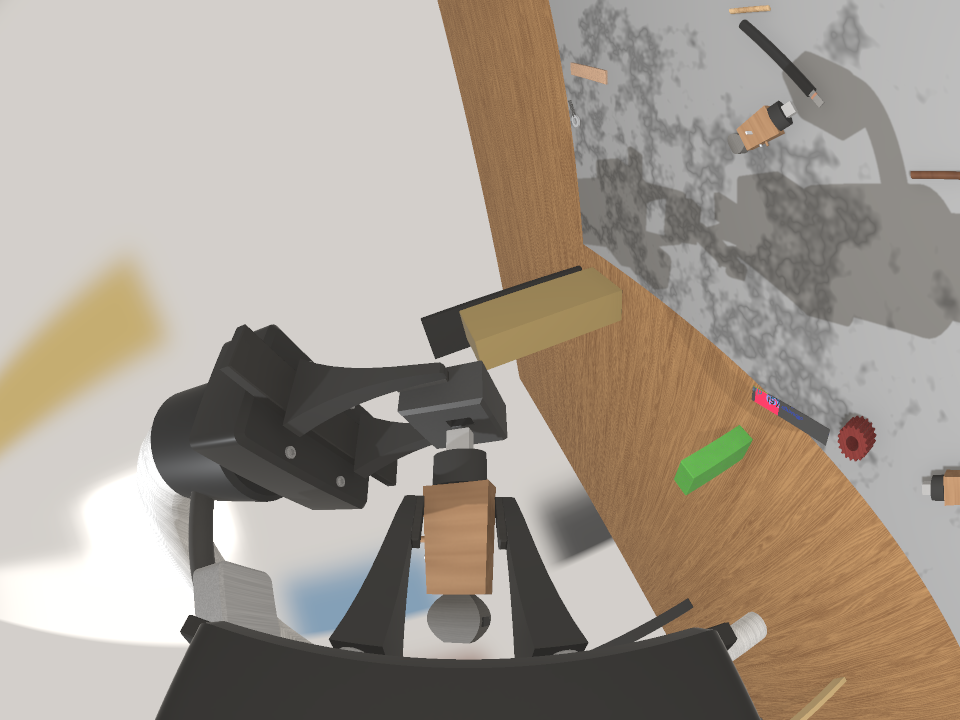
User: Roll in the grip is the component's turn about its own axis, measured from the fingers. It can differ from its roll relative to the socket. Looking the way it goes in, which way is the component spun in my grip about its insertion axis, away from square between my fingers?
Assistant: Counterclockwise
